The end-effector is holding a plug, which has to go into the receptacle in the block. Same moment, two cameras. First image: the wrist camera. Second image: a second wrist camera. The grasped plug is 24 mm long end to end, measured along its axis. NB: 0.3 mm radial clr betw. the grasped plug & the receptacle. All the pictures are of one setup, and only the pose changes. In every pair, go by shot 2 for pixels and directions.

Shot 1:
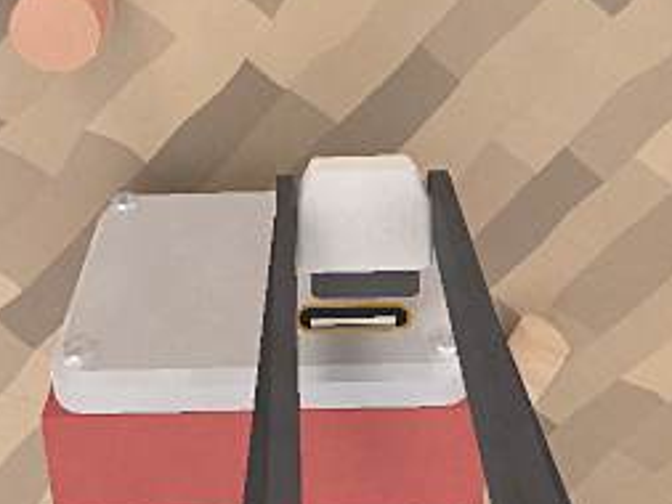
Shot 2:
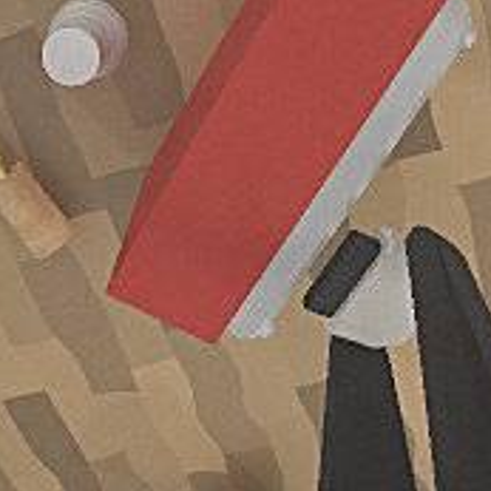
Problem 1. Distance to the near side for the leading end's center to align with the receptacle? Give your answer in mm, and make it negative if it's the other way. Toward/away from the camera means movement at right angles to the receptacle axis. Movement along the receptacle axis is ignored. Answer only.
-0.3
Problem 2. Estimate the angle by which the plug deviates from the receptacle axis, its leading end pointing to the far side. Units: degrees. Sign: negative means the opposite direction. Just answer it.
-8
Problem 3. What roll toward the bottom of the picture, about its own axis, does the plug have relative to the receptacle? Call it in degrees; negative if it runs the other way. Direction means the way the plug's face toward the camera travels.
0
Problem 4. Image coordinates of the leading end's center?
(328, 269)
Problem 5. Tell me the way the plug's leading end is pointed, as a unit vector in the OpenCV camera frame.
[-0.83, -0.40, -0.39]

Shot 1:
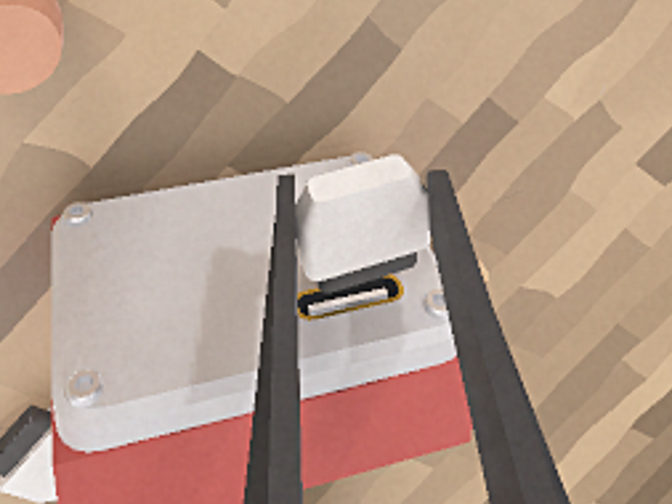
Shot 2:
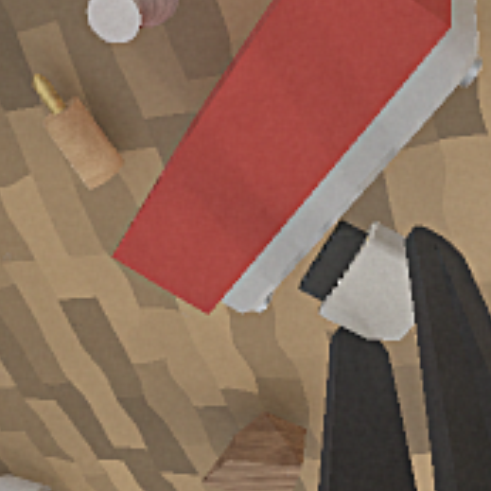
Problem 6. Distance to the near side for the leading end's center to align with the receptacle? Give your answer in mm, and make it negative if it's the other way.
2.1
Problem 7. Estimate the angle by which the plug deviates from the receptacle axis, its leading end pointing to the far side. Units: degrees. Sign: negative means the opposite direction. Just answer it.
8
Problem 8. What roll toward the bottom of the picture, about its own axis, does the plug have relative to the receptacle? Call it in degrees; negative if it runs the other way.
-1
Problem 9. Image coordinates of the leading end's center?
(318, 255)
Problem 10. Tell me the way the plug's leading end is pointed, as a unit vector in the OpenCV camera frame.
[-0.88, -0.47, -0.04]

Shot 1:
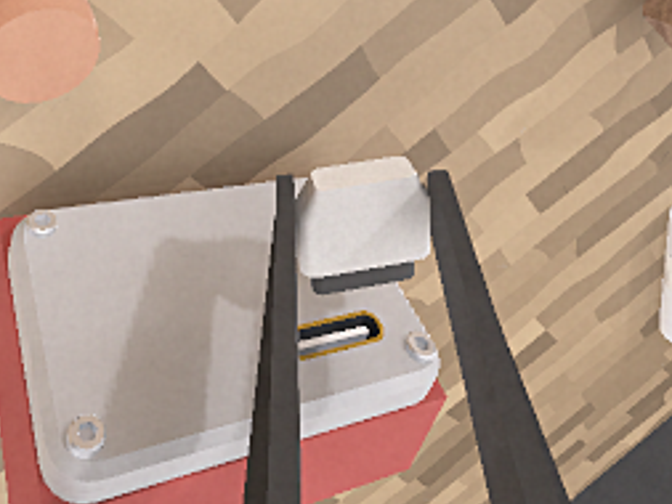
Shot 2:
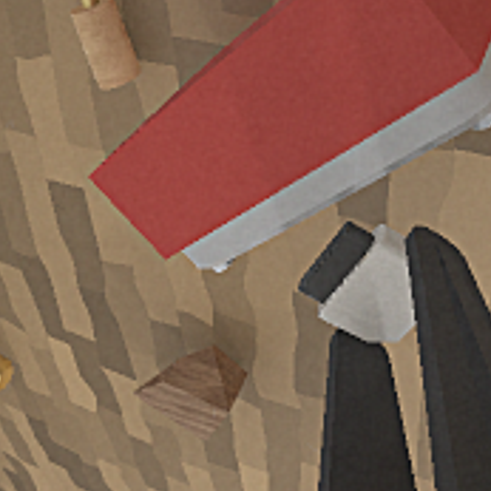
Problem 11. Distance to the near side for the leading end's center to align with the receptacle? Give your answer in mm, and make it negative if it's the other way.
2.5
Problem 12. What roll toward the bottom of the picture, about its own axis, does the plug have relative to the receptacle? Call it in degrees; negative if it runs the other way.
-15
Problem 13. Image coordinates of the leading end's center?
(322, 256)
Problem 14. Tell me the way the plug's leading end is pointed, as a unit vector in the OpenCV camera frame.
[-0.85, -0.50, -0.17]

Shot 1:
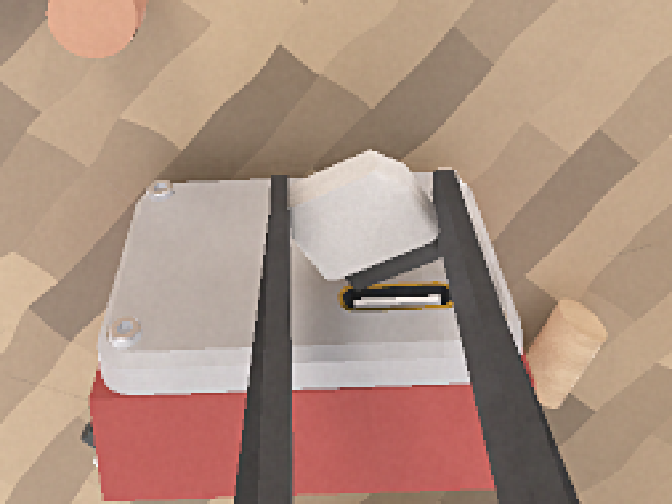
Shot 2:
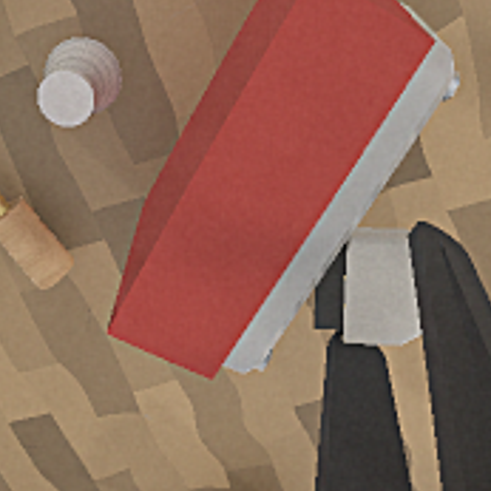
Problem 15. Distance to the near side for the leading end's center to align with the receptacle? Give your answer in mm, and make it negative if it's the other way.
2.2
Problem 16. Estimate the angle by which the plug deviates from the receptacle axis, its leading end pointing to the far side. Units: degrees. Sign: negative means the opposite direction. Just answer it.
20
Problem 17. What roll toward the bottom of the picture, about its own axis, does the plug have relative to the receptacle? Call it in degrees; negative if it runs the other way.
-6
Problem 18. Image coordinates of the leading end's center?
(315, 285)
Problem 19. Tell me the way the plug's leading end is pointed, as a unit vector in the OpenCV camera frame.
[-1.00, -0.04, 0.03]

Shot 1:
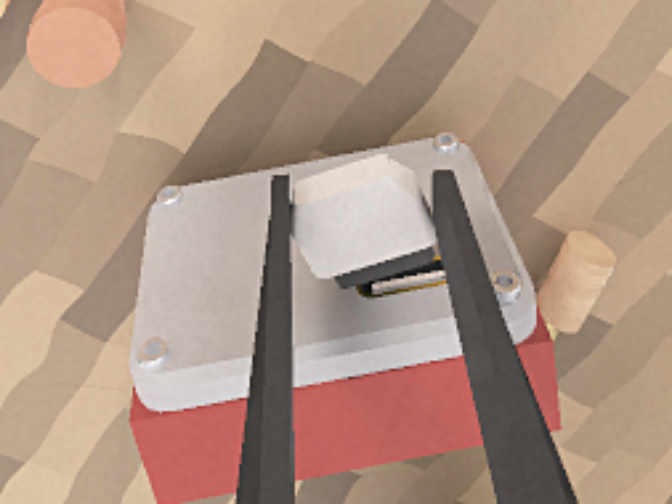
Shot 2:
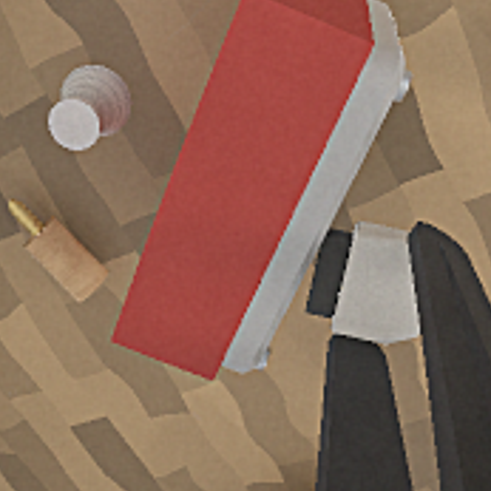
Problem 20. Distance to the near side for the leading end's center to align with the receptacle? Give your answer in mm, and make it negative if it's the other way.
-2.6
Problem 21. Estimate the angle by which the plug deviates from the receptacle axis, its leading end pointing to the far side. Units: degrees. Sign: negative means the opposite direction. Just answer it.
11
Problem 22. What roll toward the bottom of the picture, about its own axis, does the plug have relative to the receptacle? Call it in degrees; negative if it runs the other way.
-4
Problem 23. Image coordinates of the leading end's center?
(314, 270)
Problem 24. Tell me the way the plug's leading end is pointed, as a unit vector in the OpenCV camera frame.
[-0.97, -0.22, 0.04]
